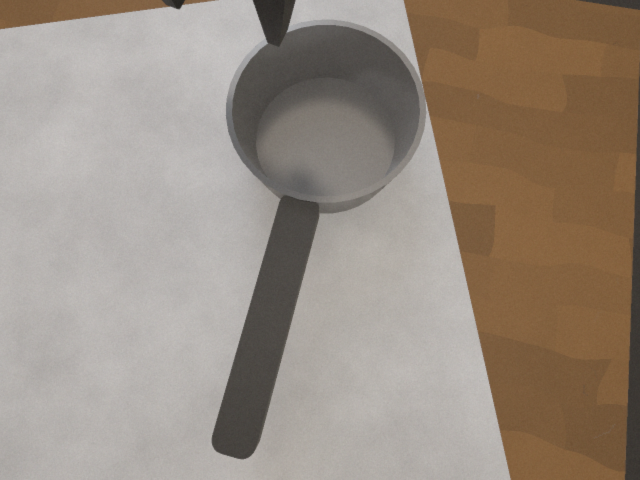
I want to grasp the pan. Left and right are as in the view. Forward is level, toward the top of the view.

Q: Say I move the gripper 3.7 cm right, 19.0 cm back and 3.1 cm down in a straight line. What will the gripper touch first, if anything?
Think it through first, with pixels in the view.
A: Path of the gripper's tip: (227, 19) to (306, 440)
Height above the table: 8.7 cm to 5.6 cm
Nothing is in the way.
Answer: Nothing
